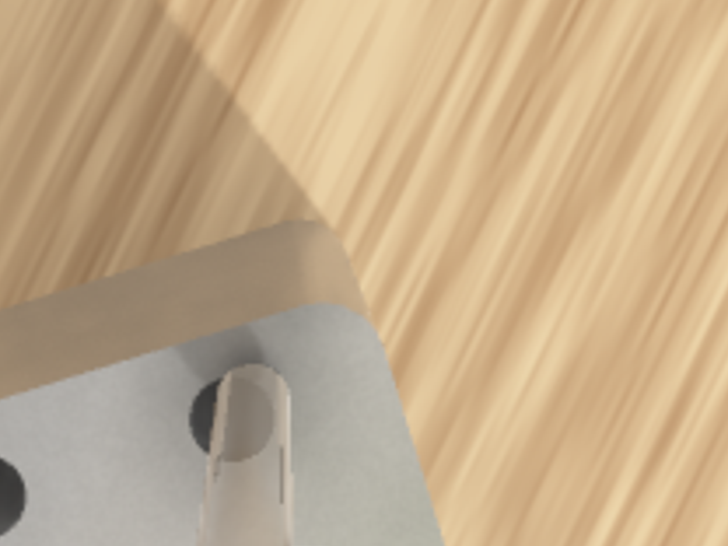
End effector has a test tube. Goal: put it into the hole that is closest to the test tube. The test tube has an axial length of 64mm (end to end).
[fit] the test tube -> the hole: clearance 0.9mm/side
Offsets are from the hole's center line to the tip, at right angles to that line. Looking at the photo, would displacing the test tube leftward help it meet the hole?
Yes

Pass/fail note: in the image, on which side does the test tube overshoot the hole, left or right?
Right

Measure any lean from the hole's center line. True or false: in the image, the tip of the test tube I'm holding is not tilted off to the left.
True

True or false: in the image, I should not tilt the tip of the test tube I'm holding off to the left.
False

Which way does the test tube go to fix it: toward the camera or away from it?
Away from the camera, 3.5 mm.

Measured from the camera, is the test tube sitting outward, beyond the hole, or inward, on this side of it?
Inward

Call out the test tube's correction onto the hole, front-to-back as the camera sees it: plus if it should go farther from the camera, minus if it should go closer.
+3.5 mm
